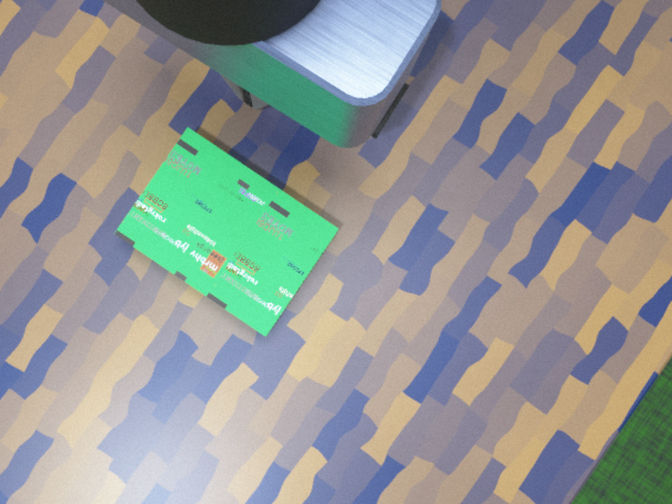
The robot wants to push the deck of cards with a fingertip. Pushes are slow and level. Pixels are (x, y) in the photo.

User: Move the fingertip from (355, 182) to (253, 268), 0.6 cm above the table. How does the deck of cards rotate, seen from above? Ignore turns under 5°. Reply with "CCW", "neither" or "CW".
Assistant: CW
